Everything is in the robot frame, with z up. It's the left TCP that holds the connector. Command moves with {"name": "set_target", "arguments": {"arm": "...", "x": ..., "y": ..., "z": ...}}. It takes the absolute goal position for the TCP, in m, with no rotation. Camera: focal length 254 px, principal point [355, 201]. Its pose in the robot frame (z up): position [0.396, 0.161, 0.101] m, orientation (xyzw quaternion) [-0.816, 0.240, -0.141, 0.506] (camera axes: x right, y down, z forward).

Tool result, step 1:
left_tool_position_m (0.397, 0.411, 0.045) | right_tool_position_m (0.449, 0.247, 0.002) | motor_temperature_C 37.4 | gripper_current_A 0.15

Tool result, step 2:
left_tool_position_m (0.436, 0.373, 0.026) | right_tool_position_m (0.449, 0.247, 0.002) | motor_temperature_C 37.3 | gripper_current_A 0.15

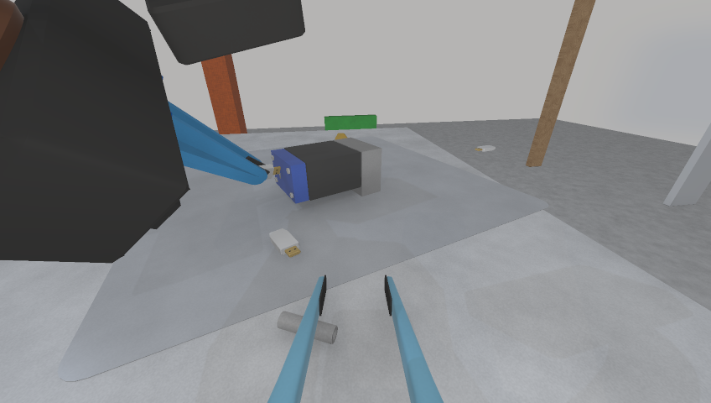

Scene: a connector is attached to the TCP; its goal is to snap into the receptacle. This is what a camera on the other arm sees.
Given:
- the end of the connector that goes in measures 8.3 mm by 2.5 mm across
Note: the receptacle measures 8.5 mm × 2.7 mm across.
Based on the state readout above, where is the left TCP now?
(0.436, 0.373, 0.026)
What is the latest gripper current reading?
0.15 A
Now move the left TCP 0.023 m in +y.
{"name": "set_target", "arguments": {"arm": "left", "x": 0.436, "y": 0.396, "z": 0.026}}
